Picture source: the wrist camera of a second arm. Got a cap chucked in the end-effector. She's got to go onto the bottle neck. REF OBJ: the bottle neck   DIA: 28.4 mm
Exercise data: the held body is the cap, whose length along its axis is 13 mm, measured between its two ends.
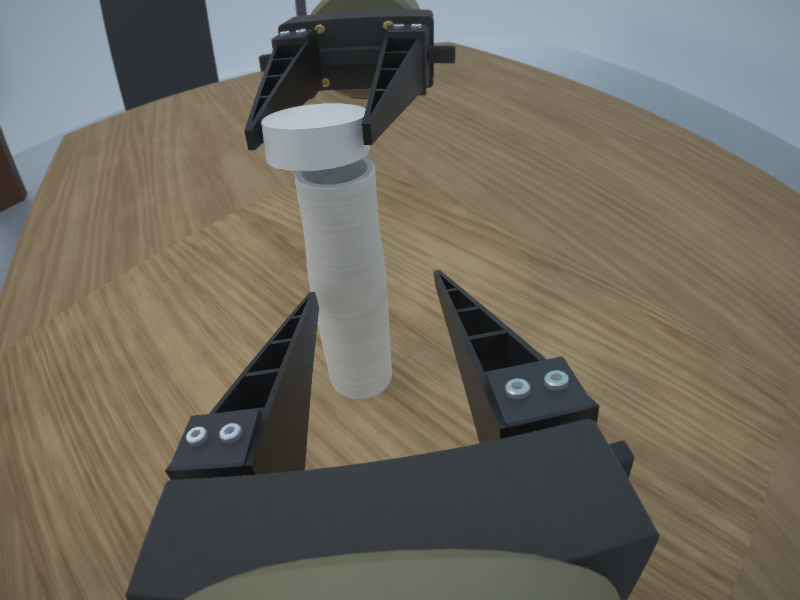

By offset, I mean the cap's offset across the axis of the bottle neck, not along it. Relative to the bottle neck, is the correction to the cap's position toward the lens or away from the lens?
Away from the lens

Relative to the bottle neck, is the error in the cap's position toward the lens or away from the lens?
Toward the lens

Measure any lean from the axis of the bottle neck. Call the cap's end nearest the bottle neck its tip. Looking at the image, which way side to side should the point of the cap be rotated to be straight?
Right

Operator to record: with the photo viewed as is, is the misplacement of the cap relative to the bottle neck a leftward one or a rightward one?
Leftward

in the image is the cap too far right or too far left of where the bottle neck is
too far left

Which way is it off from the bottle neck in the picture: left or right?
Left

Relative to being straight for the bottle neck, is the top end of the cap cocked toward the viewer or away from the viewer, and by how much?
Away from the viewer, 5.2°

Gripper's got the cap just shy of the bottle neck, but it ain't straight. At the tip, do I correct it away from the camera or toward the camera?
Away

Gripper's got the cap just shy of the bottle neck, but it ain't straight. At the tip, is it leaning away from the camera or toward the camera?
Toward
